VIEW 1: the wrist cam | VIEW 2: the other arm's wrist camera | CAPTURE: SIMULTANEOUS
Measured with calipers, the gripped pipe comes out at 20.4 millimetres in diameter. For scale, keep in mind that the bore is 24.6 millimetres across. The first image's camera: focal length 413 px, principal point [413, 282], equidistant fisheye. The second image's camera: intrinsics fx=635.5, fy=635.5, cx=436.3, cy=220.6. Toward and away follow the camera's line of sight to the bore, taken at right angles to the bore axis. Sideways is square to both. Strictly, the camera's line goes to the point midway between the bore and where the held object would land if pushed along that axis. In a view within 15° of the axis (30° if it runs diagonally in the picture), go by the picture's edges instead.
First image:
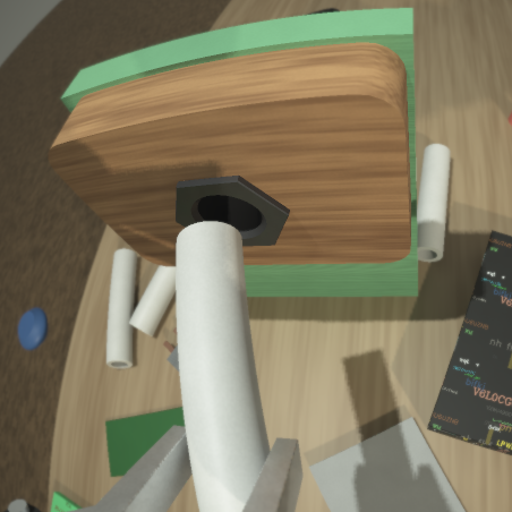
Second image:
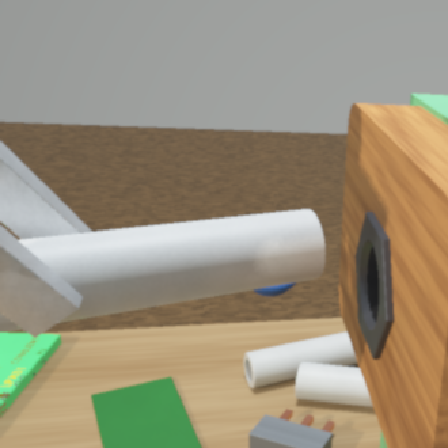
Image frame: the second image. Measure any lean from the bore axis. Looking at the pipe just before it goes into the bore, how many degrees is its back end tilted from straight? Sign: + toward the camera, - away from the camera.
+14°

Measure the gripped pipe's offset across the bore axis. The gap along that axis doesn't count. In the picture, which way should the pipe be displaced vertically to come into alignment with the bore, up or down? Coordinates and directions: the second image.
Down

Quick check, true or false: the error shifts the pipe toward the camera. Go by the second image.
True

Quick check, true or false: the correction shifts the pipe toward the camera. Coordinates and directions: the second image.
False

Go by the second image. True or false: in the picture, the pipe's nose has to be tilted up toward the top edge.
False
